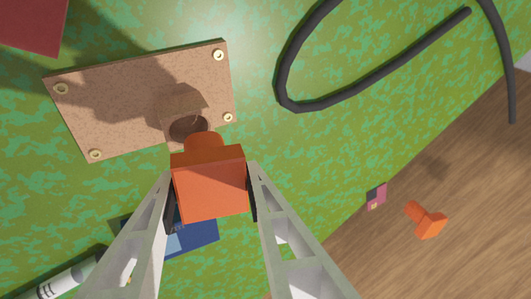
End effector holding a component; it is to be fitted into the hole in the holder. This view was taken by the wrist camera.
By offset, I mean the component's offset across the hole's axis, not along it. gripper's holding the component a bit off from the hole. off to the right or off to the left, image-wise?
to the right

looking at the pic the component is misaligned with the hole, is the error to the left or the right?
to the right

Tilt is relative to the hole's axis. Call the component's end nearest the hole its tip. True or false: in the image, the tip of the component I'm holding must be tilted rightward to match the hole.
False

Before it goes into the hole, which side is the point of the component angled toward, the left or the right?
It's angled toward the right.

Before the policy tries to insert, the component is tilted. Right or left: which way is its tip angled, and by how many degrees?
Right, 7.8 degrees

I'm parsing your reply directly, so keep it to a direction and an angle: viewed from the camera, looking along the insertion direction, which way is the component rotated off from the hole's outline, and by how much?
clockwise 4.1°

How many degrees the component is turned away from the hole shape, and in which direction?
4.1° clockwise

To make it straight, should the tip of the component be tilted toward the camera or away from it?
The tip should be tilted 7.5° toward the camera.

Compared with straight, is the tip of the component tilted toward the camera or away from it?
The tip is tilted 7.5° away from the camera.

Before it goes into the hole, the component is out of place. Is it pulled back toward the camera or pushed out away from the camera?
Pushed out
